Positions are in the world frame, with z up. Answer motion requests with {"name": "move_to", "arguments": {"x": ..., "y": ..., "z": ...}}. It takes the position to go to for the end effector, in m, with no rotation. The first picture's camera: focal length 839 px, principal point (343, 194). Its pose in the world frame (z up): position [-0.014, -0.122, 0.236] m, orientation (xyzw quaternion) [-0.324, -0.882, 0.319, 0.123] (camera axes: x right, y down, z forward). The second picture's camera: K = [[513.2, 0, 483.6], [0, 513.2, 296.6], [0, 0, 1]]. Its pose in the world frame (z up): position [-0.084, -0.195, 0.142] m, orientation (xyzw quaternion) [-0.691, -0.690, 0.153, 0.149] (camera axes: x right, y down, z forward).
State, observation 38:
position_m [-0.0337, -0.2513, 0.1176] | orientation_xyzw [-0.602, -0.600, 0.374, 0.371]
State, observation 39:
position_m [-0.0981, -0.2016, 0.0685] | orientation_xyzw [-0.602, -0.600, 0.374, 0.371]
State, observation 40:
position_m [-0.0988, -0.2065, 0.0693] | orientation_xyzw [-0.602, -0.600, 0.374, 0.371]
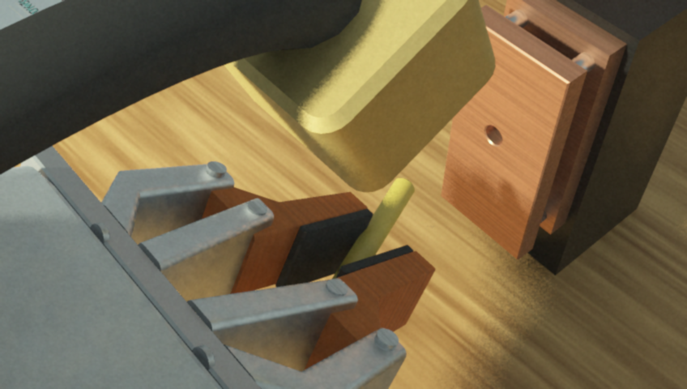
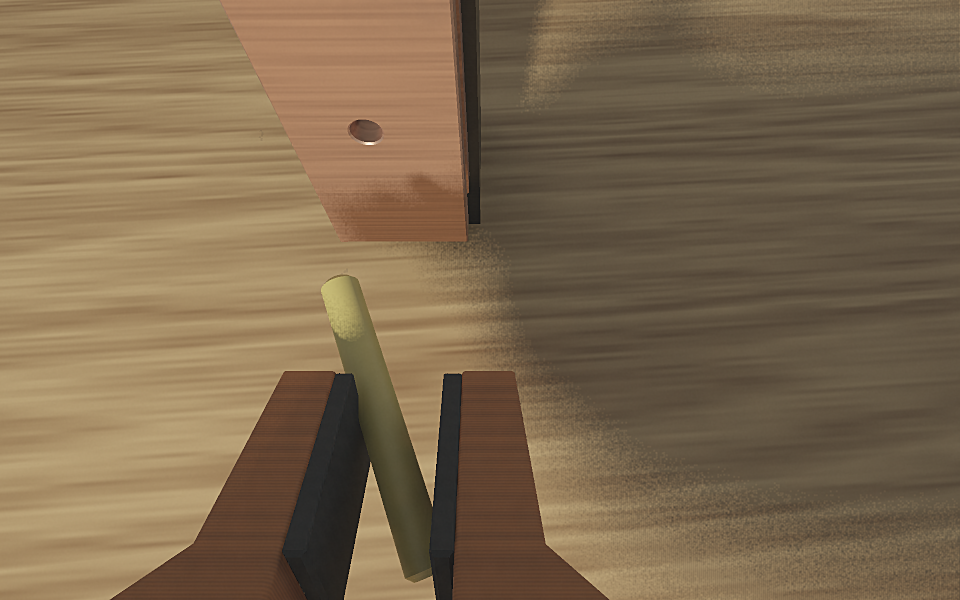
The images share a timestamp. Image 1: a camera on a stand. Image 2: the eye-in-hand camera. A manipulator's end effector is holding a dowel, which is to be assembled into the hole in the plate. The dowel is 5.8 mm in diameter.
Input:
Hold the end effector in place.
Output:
{"name": "move_to", "arguments": {"x": -0.0988, "y": -0.2065, "z": 0.0693}}
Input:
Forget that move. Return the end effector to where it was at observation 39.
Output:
{"name": "move_to", "arguments": {"x": -0.0981, "y": -0.2016, "z": 0.0685}}
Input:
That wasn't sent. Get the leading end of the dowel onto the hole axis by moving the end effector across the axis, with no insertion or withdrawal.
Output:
{"name": "move_to", "arguments": {"x": -0.0988, "y": -0.2066, "z": 0.0645}}
